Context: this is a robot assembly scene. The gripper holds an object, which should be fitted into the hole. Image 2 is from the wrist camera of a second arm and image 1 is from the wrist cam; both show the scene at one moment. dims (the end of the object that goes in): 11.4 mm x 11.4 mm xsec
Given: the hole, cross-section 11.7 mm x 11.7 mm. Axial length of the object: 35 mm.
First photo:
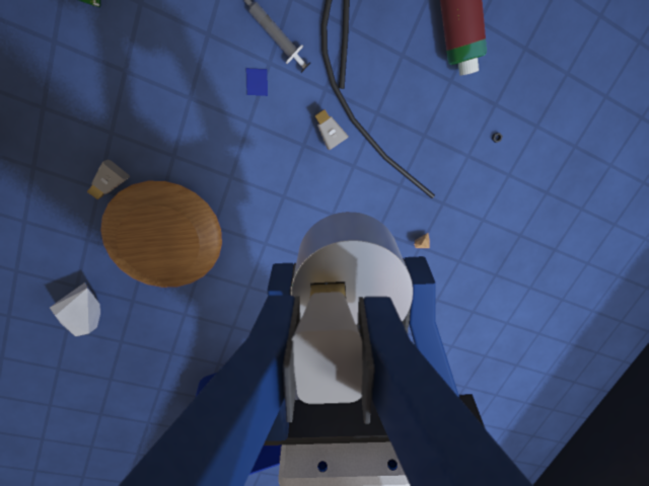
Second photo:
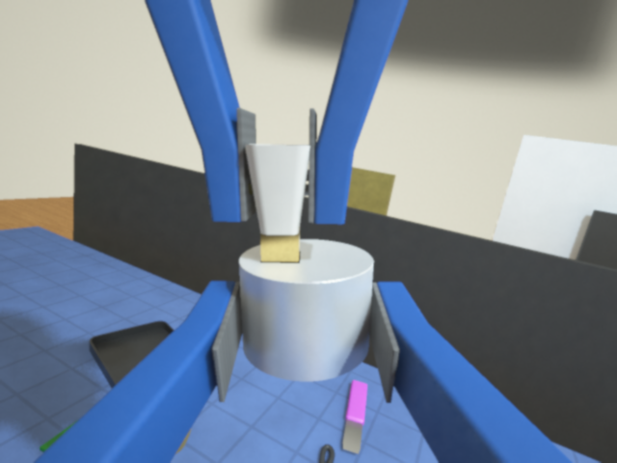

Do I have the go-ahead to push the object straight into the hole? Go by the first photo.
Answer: Yes. It's lined up and straight, so push it straight in.
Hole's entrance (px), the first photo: (328, 297)
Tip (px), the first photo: (328, 297)
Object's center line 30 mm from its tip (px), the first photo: (328, 356)
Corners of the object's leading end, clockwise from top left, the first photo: (312, 284), (343, 283), (344, 310), (314, 311)
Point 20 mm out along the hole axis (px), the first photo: (328, 332)
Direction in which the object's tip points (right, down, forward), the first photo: [0.01, -0.40, 0.92]
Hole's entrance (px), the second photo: (281, 256)
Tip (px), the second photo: (281, 256)
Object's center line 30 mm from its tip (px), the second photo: (280, 160)
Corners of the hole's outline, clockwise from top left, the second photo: (265, 251), (299, 251), (299, 262), (260, 262)
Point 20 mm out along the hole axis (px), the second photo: (280, 194)
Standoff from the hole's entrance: 0.2 mm
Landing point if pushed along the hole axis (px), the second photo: (281, 256)
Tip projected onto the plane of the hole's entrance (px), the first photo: (328, 297)
